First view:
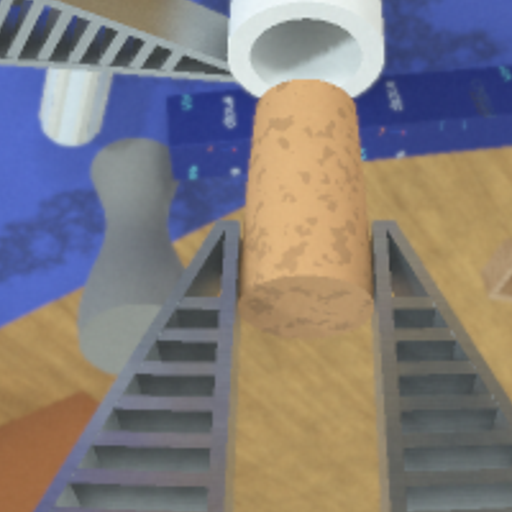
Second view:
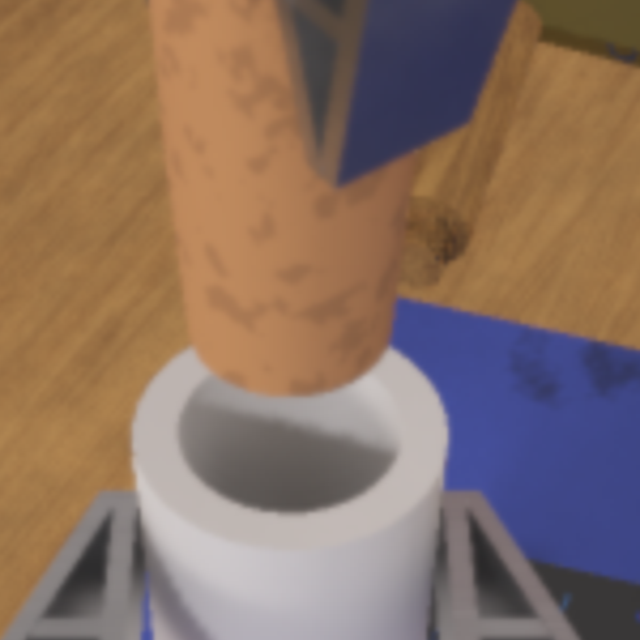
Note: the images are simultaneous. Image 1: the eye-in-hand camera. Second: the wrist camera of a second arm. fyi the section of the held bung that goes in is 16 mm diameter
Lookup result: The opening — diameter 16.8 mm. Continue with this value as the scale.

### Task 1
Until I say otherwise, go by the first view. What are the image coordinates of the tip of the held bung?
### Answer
[305, 111]

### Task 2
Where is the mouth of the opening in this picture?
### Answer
[305, 58]

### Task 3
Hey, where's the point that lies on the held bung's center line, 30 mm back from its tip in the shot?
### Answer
[306, 298]

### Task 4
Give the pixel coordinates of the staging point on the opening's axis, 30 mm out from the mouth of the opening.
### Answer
[305, 228]

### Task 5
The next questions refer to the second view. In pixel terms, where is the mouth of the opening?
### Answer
[290, 428]

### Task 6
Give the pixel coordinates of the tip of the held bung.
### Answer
[290, 325]

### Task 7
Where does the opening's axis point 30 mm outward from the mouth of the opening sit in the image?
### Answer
[290, 91]

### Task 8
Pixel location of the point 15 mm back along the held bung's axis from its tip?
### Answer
[290, 152]

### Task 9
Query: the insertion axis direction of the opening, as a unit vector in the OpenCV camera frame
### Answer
[0.00, 0.71, 0.71]

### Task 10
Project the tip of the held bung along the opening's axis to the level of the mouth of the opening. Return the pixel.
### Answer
[290, 428]

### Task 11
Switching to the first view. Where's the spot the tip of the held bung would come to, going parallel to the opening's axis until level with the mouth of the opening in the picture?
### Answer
[305, 58]

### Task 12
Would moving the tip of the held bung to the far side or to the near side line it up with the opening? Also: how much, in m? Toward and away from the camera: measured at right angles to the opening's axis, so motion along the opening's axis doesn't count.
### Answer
0.0000 m

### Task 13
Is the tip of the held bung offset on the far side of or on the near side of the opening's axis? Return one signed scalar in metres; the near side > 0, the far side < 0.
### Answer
0.0000
